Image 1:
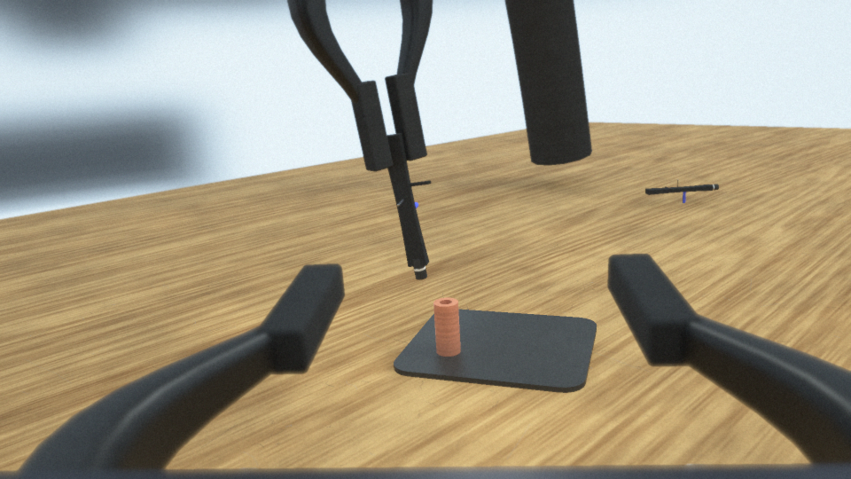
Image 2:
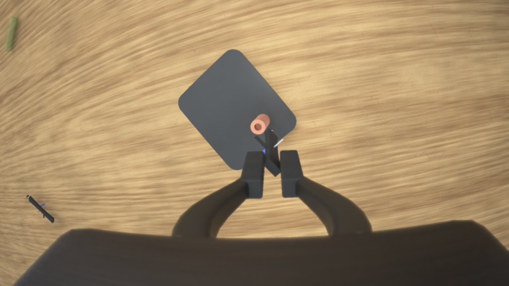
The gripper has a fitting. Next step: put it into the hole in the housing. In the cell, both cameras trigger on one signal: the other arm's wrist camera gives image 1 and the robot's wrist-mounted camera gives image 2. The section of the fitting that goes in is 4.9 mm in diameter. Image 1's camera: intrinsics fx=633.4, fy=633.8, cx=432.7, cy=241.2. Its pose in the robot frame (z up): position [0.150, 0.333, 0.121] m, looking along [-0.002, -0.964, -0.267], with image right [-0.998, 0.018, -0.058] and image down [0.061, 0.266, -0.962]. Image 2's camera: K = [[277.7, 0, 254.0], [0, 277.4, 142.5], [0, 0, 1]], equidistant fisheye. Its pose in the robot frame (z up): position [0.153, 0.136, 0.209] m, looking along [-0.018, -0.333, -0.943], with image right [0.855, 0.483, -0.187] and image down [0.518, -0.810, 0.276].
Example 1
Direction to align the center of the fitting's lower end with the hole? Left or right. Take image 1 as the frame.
right

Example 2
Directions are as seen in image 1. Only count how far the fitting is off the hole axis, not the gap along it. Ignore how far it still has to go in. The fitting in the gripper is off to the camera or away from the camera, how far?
To the camera, 5.6 mm.

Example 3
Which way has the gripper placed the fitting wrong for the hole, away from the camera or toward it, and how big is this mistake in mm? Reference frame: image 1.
Toward the camera, 5.6 mm.

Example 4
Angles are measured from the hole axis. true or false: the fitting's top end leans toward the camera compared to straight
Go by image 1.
true

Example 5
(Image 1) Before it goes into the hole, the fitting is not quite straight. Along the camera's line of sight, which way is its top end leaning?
Toward the camera
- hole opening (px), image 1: (445, 302)
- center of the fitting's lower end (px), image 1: (421, 277)
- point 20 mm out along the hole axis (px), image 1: (443, 256)
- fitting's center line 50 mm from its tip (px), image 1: (395, 158)
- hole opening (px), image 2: (257, 127)
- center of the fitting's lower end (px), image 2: (271, 132)
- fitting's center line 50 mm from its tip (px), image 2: (272, 160)
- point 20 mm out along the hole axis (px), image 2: (252, 134)
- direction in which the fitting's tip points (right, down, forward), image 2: [0.05, -0.31, 0.95]
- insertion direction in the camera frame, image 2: [0.19, -0.28, 0.94]
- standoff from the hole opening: 13.4 mm
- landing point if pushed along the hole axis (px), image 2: (273, 127)
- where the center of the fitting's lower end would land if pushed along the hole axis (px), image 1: (423, 308)
